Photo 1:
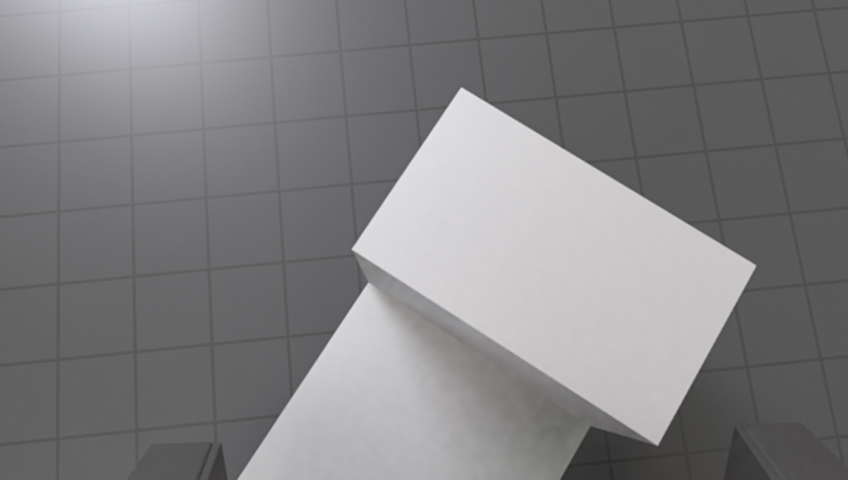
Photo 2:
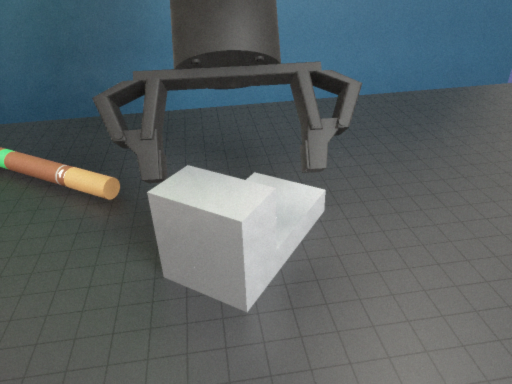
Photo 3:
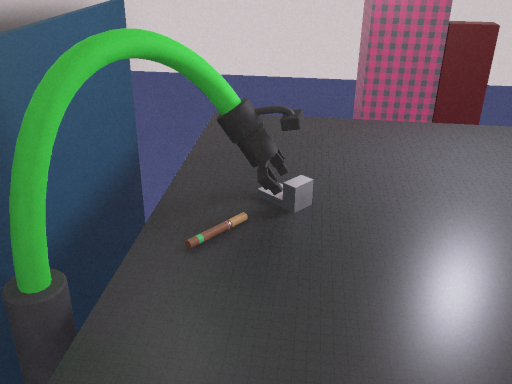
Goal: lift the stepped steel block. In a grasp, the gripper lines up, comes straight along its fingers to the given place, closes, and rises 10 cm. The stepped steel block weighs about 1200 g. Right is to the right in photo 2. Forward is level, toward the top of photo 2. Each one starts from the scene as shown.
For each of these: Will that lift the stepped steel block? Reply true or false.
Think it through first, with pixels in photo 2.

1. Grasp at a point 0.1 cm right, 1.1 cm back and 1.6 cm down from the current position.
Open fingertips: (166, 213) and (307, 204)
Their height above the table: 2.8 cm
Way in: clear.
The fingers overlap it by 2.1 cm from their tips.
They meet a corner or a slope.
That's too steep for friction to hold.
Answer: false

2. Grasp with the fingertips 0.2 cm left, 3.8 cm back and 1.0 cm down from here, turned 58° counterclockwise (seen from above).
Open fingertips: (183, 278) and (265, 191)
Their height above the table: 3.4 cm
Way in: clear.
The fingers overlap it by 3.3 cm from their tips.
Width at the pads: 3.2 cm
Once gripped, the pads press on it head-on.
Weight: about 1200 g
Center of mass: (237, 227)
The pads can hold that.
Answer: true
